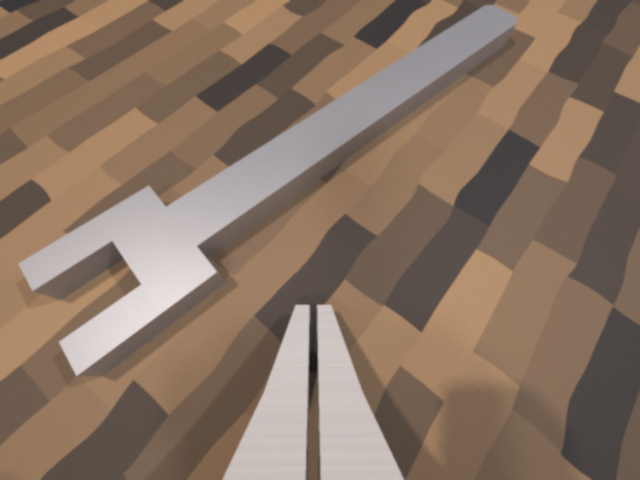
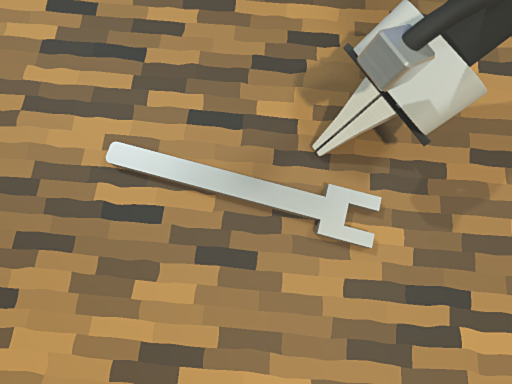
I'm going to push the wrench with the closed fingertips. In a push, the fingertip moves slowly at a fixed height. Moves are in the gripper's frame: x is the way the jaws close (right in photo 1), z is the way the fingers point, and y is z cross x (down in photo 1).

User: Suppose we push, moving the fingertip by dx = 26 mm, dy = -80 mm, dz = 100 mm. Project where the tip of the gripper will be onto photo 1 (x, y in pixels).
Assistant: [359, 80]

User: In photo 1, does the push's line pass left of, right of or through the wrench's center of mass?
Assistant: Right of it

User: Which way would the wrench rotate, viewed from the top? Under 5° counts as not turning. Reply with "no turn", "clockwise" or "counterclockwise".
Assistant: counterclockwise
